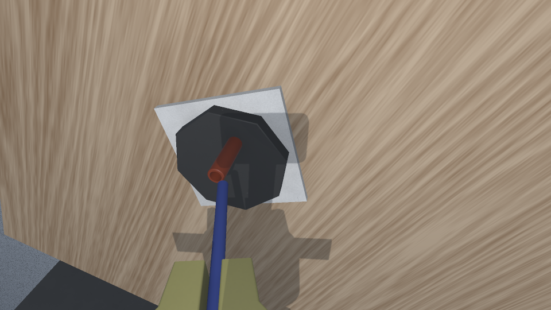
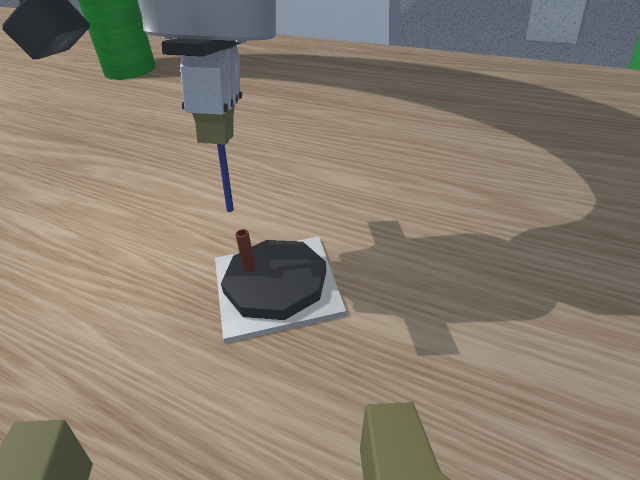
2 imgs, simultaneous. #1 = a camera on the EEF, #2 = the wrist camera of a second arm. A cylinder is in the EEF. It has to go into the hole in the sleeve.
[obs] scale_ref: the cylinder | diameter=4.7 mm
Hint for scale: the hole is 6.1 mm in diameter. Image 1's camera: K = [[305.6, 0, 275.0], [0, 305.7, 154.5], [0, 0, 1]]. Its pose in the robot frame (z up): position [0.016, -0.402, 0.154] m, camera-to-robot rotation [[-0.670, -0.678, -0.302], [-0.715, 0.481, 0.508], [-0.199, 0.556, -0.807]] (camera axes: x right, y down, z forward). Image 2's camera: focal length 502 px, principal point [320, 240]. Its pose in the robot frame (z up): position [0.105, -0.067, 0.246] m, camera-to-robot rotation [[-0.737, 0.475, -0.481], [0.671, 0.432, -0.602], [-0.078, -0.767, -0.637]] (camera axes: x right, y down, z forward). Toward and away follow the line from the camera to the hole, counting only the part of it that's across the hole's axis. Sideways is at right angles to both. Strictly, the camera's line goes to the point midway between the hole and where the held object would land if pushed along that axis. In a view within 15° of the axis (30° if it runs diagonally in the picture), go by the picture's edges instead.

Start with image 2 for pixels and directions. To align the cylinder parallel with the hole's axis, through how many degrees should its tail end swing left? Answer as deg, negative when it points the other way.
5

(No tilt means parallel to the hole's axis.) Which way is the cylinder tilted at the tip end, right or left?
Left

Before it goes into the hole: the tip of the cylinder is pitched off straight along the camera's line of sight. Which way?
Toward the lens

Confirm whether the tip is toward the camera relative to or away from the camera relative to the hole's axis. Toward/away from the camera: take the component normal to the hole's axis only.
away

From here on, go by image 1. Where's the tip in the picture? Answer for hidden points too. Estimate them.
[223, 183]

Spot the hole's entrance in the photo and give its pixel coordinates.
[215, 176]

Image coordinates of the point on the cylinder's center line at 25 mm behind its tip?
[220, 226]

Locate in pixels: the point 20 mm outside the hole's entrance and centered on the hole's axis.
[199, 204]

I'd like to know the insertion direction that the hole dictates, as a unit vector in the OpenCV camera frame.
[0.20, -0.56, 0.81]

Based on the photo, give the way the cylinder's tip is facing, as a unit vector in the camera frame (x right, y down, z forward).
[-0.10, -0.57, 0.82]

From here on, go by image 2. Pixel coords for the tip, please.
[230, 211]

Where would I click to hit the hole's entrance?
[241, 232]

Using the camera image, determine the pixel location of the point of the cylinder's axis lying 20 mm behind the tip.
[226, 181]

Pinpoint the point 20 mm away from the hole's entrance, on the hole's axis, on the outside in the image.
[236, 208]

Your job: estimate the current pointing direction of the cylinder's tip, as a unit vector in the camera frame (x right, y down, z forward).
[0.07, 0.92, 0.38]

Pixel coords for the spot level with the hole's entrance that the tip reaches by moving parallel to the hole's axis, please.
[233, 225]

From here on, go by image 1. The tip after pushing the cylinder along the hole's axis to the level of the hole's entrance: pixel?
[231, 167]
